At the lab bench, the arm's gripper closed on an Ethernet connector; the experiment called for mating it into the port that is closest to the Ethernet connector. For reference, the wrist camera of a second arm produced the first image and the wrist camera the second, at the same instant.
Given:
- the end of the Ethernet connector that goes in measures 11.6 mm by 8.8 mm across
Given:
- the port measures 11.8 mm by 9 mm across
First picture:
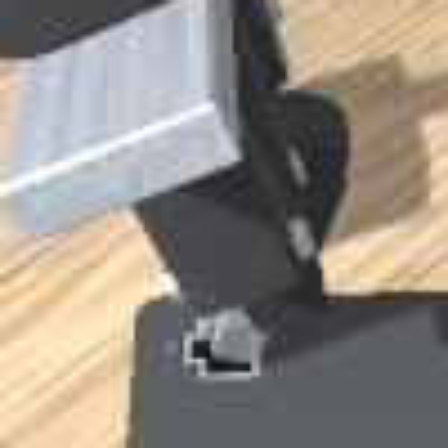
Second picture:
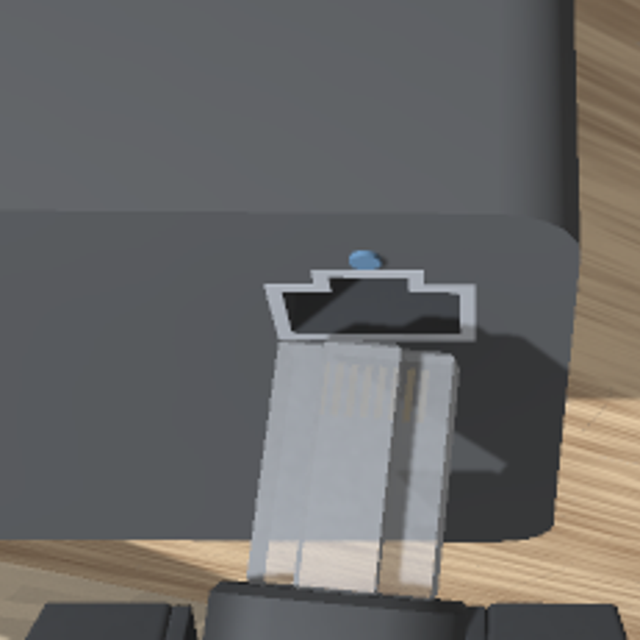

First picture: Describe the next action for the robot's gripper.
Tilt the Ethernet connector's back end 15° to the left and 5° away from the viewer, pivoting on its tip. Move the Ethernet connector 0.7 mm to the left. Then guide it straight in.
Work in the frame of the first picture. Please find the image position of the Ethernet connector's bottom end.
(233, 335)
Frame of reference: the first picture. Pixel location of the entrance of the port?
(228, 348)
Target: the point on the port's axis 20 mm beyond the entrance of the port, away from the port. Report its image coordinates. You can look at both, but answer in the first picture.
(228, 235)
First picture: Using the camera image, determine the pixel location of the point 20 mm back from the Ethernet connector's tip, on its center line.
(272, 231)
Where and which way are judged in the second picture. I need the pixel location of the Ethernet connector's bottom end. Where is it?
(372, 352)
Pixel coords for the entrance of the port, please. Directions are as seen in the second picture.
(373, 313)
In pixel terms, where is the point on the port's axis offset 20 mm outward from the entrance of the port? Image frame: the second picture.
(354, 623)
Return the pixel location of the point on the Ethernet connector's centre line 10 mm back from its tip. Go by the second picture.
(353, 509)
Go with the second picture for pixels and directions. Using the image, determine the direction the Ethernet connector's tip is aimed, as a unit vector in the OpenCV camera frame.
[0.09, -0.93, 0.36]
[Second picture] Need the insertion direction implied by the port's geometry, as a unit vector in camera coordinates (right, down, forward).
[0.00, -0.80, 0.60]
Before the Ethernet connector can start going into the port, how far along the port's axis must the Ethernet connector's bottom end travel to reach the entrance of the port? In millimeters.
2.5 mm
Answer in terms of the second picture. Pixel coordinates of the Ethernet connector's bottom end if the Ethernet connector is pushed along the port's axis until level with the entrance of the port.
(374, 317)
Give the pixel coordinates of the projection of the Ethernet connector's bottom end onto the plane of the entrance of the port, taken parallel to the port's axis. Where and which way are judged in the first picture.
(233, 348)
